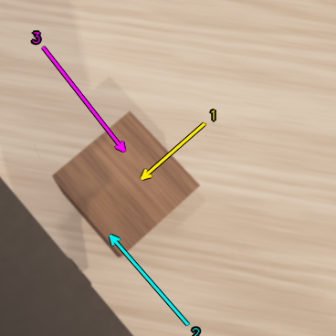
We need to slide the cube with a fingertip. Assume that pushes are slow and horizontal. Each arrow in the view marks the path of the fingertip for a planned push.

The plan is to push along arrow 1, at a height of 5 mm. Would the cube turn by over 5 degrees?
No.
